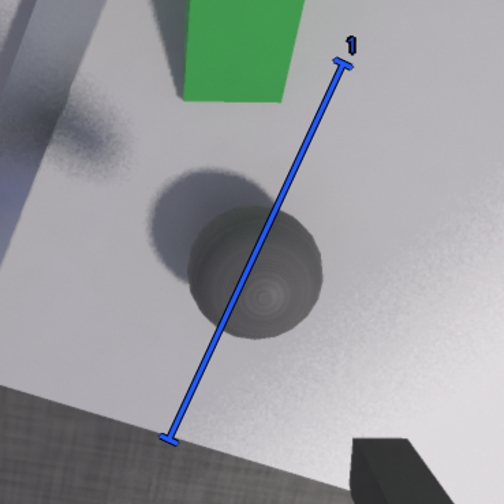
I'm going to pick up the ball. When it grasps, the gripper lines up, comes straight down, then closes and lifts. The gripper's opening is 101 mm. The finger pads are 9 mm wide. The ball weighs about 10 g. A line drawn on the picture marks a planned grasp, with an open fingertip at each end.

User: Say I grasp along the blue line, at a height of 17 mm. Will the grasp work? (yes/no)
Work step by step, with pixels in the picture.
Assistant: Open fingertips: [168, 439] and [343, 63]
Way in: clear.
The fingers overlap it by 15 mm from their tips.
Width at the pads: 31 mm
Once gripped, the pads press on it about 10° from head-on.
Weight: about 10 g
Center of mass: [254, 271], 2 mm horizontally from the middle of where it's gripped
The pads can hold that.
Answer: yes
